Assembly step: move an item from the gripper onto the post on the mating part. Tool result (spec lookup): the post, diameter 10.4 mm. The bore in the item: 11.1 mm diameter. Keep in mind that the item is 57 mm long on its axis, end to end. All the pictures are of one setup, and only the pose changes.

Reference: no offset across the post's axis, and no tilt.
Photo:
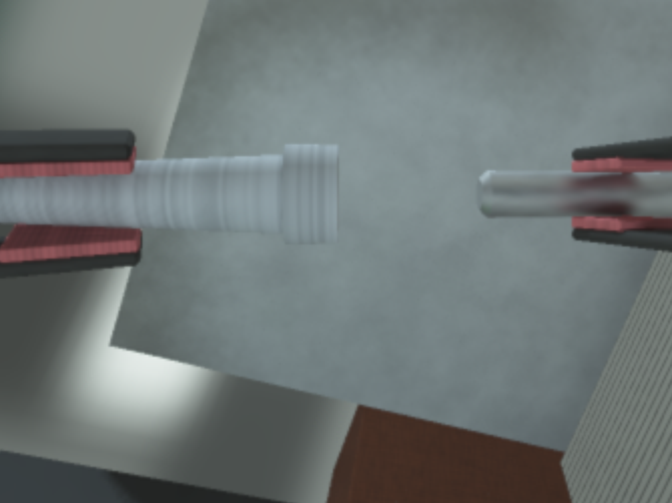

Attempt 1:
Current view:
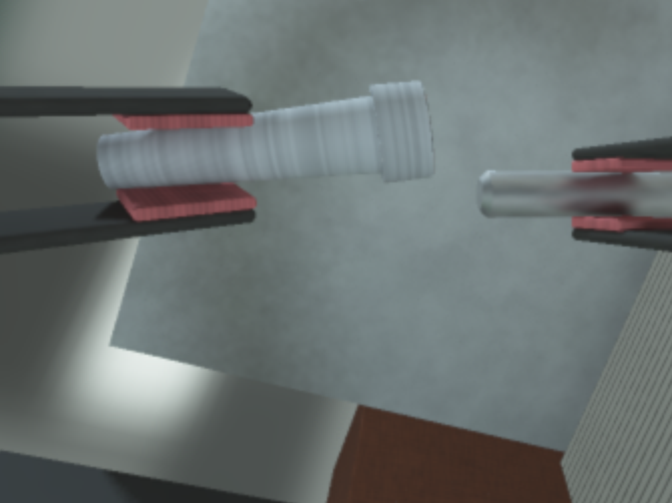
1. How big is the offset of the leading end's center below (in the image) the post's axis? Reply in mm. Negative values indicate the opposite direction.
-13.6

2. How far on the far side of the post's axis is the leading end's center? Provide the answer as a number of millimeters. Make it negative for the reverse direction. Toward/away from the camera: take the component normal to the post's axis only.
-2.3
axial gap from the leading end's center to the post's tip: 11.7 mm

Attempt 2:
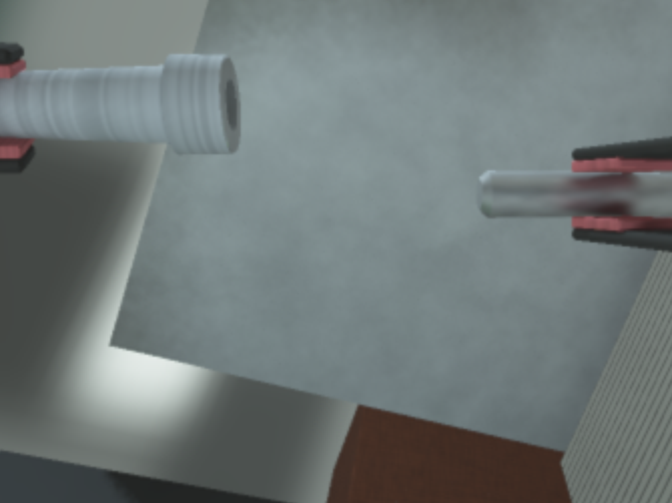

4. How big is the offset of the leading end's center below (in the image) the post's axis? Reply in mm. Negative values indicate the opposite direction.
-17.8

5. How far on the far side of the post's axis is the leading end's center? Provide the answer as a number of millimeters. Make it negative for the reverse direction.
9.3
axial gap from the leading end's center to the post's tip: 49.8 mm

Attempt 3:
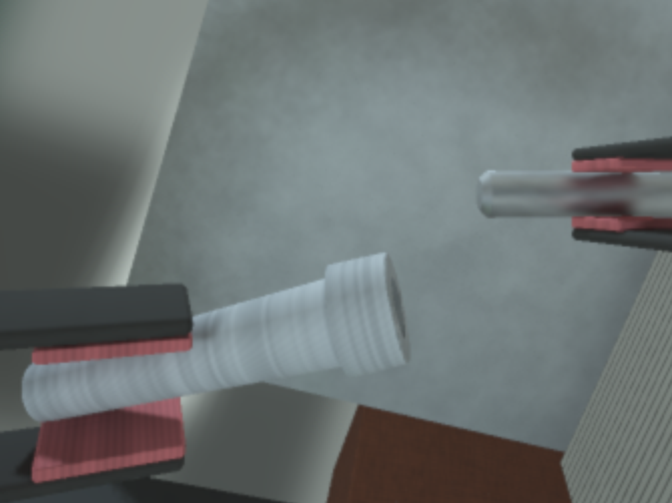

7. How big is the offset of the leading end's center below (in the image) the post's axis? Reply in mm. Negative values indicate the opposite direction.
21.6

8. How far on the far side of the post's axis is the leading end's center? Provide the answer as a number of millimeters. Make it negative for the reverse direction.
-19.4
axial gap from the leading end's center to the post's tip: 18.9 mm
